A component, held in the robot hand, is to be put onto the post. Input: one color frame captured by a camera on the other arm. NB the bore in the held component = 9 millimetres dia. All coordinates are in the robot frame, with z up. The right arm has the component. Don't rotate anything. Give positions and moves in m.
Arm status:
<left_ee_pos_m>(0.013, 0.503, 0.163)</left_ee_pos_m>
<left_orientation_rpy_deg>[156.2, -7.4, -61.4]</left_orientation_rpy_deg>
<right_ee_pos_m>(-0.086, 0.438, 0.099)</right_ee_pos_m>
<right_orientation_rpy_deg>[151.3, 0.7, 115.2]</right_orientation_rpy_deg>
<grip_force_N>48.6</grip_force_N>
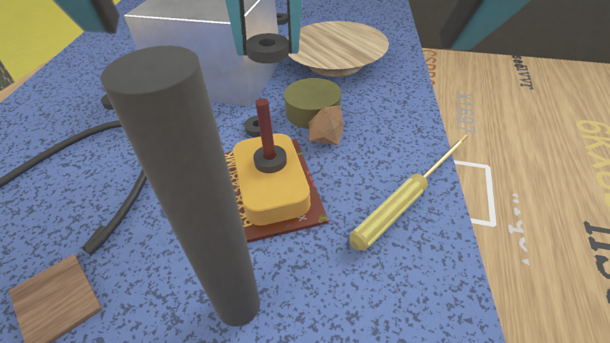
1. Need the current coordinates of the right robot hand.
(-0.086, 0.438, 0.099)

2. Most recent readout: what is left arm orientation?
[156.2, -7.4, -61.4]

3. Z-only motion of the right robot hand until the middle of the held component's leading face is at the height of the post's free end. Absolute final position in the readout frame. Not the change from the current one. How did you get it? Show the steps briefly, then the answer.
Now at (-0.086, 0.438, 0.099)
Move by (0.000, 0.000, -0.031)
x: -0.086 + 0.000 = -0.086
y: 0.438 + 0.000 = 0.438
z: 0.099 - 0.031 = 0.068
=> (-0.086, 0.438, 0.068)
